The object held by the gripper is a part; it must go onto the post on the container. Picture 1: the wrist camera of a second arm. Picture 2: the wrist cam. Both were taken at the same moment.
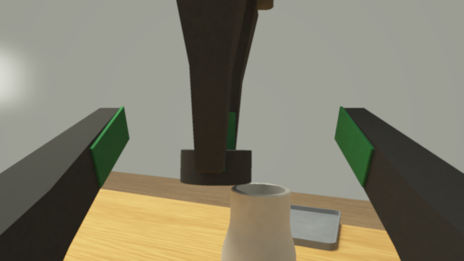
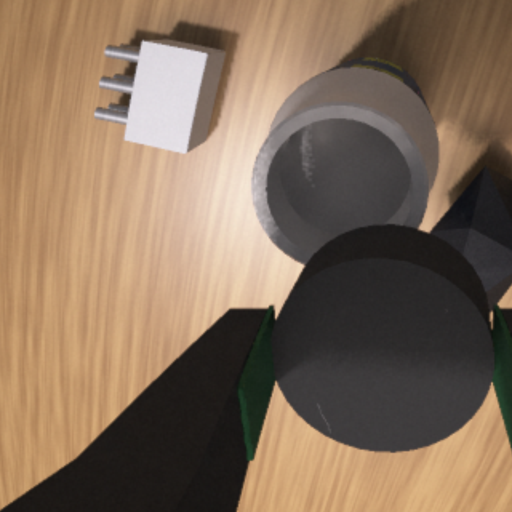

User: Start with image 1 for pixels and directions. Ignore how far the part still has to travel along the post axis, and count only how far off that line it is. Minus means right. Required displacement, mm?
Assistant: -25.0 mm

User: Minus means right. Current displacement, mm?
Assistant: 25.0 mm

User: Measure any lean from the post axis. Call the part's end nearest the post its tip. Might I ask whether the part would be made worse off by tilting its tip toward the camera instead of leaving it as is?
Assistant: Yes

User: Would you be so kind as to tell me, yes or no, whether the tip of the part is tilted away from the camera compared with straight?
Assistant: No

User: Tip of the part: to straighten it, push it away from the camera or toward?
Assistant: Away

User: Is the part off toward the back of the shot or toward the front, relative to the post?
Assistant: Toward the front

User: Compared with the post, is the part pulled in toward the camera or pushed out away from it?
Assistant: Pulled in

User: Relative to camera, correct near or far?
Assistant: Far
